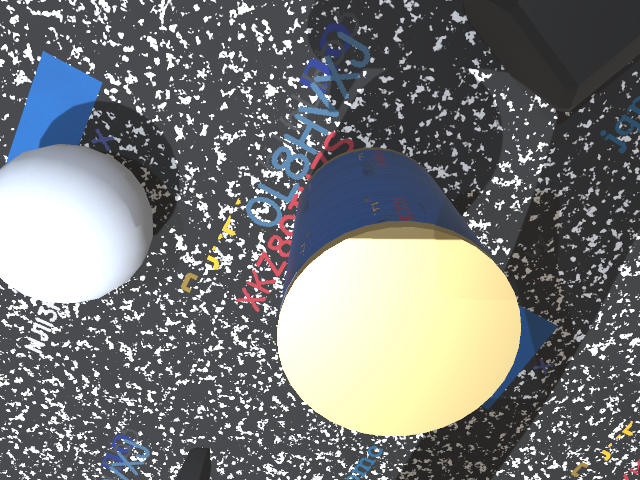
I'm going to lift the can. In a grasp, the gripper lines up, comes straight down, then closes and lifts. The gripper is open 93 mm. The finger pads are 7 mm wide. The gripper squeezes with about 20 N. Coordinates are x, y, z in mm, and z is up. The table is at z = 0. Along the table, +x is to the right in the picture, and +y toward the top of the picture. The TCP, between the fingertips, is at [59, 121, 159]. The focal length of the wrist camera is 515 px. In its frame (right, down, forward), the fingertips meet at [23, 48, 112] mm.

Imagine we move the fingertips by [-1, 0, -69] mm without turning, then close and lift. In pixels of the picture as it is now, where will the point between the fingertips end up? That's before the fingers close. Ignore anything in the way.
[384, 305]

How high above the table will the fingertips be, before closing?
89 mm

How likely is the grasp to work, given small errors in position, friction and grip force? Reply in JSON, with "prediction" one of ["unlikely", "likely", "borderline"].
{"prediction": "likely"}
